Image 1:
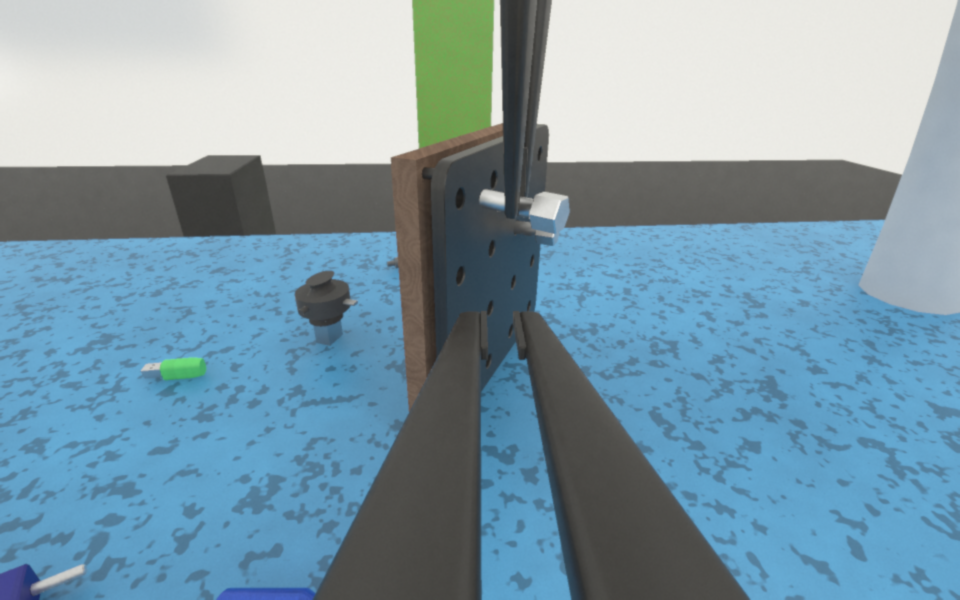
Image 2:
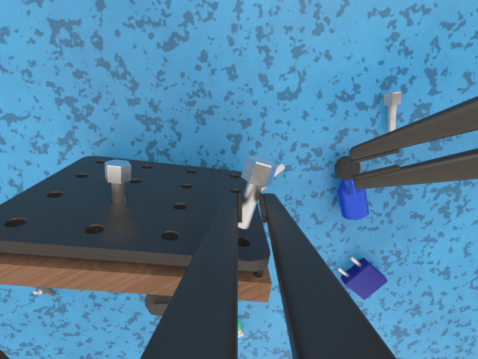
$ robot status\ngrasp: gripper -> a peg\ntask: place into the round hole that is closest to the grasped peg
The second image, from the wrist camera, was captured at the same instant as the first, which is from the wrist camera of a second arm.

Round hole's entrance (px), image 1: [460, 198]
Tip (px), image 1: [482, 198]
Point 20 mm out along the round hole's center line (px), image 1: [503, 204]
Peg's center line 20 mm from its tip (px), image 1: [523, 207]
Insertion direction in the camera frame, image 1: [-0.92, -0.20, 0.35]
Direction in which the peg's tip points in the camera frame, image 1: [-0.84, -0.28, 0.46]
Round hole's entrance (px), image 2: [242, 241]
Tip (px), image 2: [241, 226]
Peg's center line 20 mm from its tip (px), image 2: [252, 192]
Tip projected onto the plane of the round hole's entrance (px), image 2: [238, 242]
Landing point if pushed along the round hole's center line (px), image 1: [462, 195]
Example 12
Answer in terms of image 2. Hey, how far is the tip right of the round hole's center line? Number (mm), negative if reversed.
-1.7
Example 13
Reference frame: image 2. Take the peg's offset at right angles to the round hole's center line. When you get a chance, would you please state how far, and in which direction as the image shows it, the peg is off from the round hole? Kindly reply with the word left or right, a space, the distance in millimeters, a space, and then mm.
left 1.7 mm
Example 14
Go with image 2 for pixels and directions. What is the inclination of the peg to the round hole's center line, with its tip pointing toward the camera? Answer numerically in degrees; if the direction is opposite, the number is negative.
3
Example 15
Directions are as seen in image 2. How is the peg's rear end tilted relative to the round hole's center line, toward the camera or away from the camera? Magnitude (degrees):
Away, 3 degrees
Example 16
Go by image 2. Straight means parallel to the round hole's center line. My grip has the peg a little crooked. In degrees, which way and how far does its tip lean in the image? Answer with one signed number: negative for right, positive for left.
9°
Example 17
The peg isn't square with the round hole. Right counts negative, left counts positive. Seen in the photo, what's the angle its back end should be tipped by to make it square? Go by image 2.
9°
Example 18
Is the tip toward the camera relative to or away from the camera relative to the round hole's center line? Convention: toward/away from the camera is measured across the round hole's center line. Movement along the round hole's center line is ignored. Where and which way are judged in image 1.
Away
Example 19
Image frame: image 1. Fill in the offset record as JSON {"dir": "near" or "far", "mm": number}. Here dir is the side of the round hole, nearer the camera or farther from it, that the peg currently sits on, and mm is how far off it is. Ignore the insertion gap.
{"dir": "far", "mm": 1.5}
